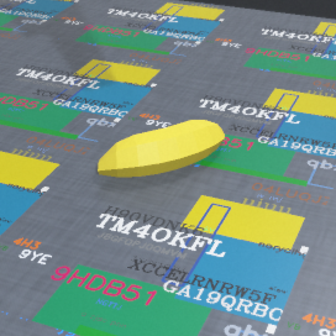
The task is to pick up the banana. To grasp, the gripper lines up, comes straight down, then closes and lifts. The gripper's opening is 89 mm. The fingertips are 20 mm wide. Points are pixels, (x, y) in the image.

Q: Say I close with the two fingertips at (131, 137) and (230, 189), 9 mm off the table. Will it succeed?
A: Yes.
